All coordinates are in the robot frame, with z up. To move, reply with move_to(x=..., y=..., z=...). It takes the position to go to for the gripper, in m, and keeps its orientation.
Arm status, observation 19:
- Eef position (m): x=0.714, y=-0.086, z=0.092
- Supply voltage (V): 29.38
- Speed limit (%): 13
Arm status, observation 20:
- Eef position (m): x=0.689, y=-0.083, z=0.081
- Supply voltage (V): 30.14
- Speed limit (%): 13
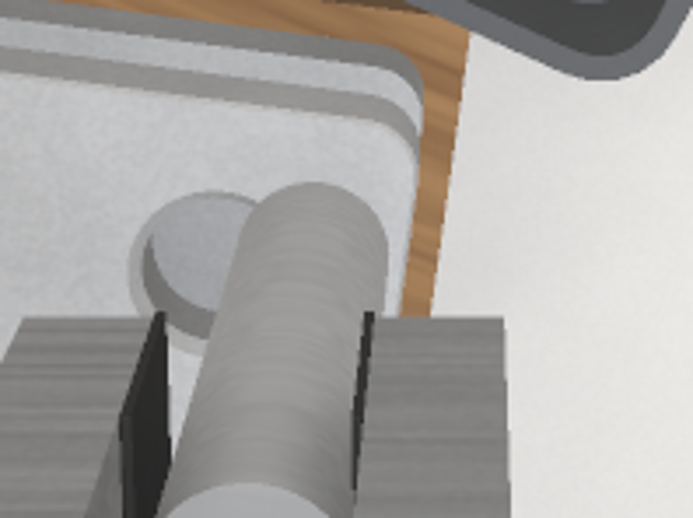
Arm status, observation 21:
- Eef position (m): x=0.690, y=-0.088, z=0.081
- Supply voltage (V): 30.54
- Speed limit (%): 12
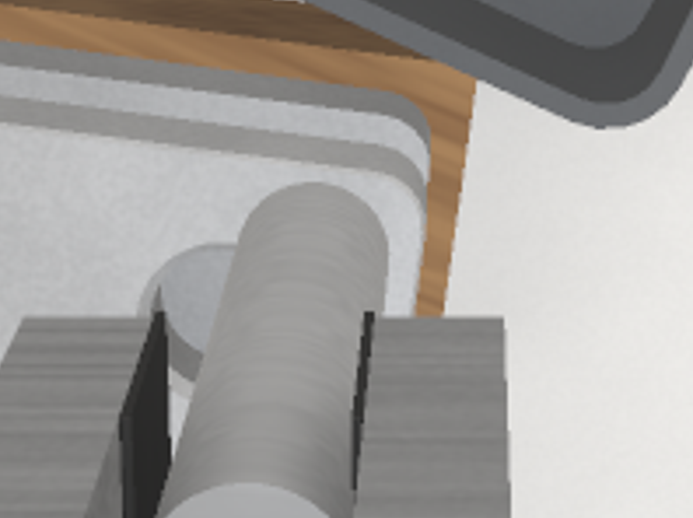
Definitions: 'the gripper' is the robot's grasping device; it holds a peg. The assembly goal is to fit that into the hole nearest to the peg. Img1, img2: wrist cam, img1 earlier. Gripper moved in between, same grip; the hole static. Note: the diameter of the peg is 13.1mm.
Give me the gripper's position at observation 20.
x=0.689, y=-0.083, z=0.081
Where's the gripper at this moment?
x=0.690, y=-0.088, z=0.081
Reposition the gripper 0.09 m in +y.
move_to(x=0.690, y=0.002, z=0.081)
